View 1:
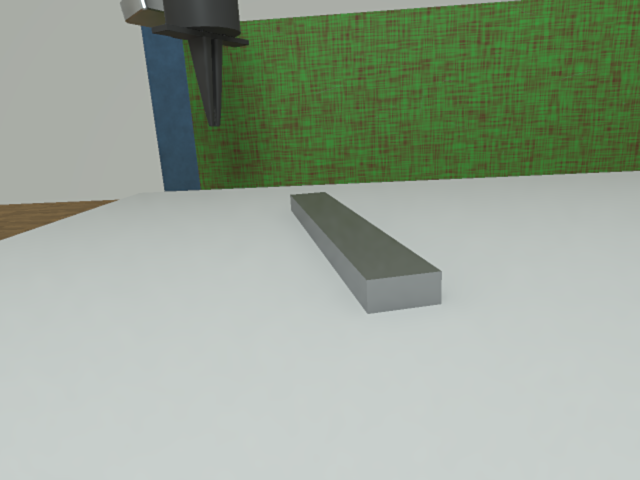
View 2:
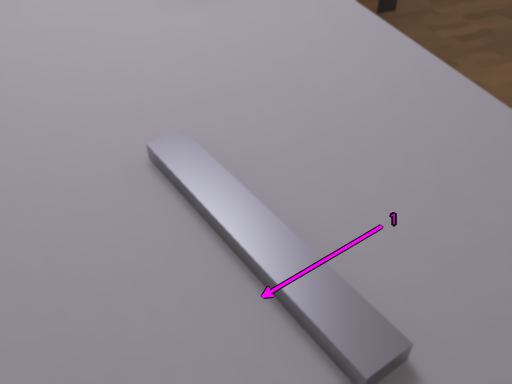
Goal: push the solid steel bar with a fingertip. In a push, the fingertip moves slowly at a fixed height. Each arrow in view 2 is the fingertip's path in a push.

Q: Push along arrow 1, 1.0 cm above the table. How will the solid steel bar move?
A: It slides, and turns clockwise by about 20° (seen from above).

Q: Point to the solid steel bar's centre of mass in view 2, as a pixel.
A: (251, 230)
